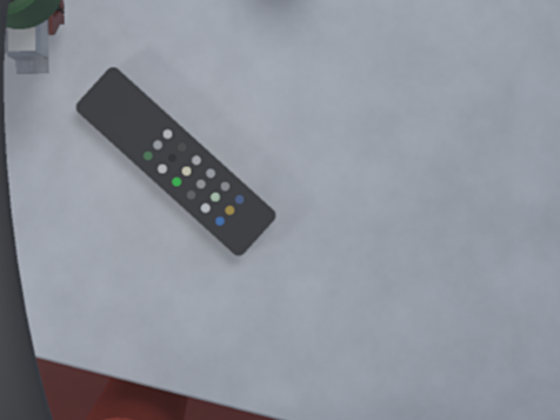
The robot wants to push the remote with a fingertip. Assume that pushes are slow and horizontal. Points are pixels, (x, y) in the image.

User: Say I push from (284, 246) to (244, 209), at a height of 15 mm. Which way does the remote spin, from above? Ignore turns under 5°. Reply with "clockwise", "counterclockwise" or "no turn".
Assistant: no turn
